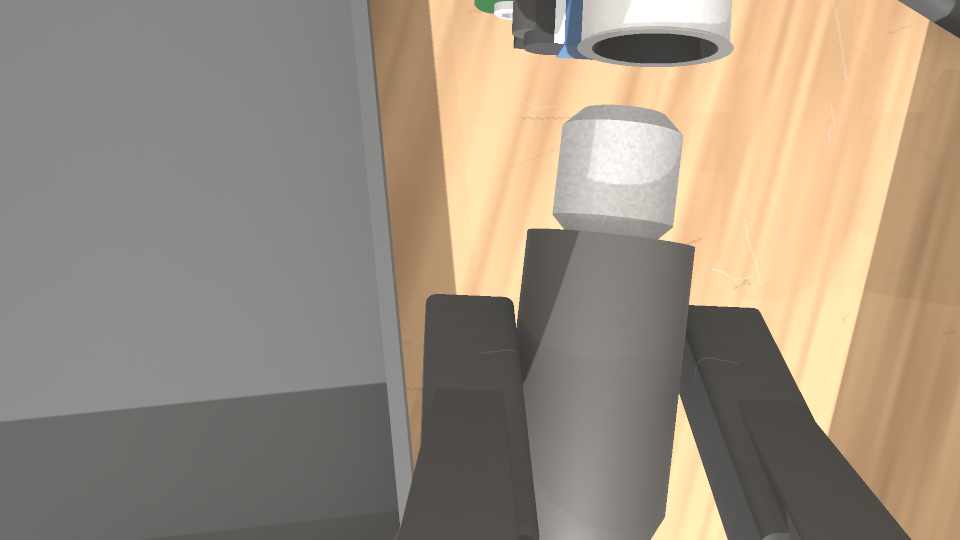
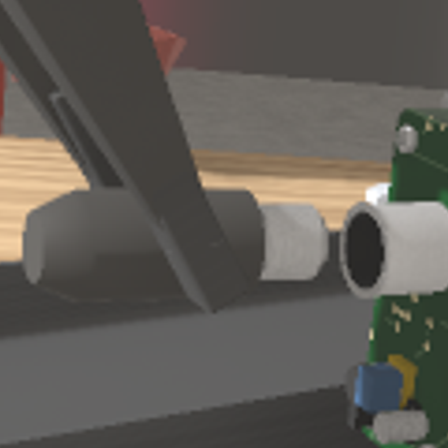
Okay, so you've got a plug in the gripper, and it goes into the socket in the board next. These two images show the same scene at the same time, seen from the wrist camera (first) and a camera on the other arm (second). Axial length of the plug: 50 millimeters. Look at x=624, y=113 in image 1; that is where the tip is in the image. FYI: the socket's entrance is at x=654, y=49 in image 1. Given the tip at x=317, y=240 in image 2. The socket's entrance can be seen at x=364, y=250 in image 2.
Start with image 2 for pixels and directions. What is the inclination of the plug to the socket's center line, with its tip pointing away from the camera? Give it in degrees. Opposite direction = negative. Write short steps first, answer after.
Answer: If it were straight, the plug would be seen about 61° from end-on
It's seen about 65° from end-on
Its tail end leans 65 - 61 = 4° farther from the camera, so its tip points closer to the camera
So: -4

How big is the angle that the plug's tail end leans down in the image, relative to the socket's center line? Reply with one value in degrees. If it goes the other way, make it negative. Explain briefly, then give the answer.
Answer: Tip at x=317, y=240
50 mm back along its center line: x=35, y=246
If it were straight, that would be at x=41, y=253
The difference has a component of 7.5 px up in the image
At about 6.23 px/mm, that's 7.5 / 6.23 = 1.2 mm
Its tail end leans asin(1.2 / 50) = 1° that way, so its tip points down in the image
So: -1

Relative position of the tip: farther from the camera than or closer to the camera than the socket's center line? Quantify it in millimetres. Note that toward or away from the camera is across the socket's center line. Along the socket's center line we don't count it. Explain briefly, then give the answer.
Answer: Image 2: tip at x=317, y=240, socket at x=364, y=250
Image 1: tip at x=624, y=113, socket at x=654, y=49
Let g be the gap along the axis, d the offset away from image 2's camera, and s the offset downward in image 2
s ≈ -2.1 mm
In image 2 it looks 8.0 mm out along the axis: 0.86 g + 0.5 d = 8.0
In image 1 it looks -3.0 mm across the axis (right is positive): -1.0 d + 0.08 s = -3.0
Solving: g = 7.7 mm, d = 2.8 mm
So: farther, 2.8 mm
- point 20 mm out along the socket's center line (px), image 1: x=646, y=226
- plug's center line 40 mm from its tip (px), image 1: x=584, y=472
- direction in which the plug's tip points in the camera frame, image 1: [0.11, -0.99, 0.01]
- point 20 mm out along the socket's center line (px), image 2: x=262, y=255
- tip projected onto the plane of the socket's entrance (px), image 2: x=355, y=238
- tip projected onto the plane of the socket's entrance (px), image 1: x=627, y=44

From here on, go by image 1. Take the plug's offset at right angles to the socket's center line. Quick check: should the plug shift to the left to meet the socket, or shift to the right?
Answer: It should shift to the right.

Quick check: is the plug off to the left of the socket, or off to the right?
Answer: It's off to the left.
